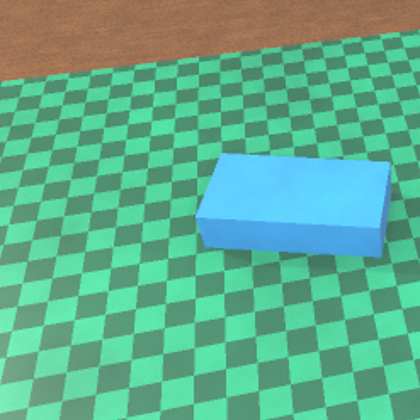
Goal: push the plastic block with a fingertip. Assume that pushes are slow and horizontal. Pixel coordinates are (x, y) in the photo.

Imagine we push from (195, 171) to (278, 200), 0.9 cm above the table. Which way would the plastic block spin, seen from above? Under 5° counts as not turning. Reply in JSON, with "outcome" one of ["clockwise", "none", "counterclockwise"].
{"outcome": "none"}
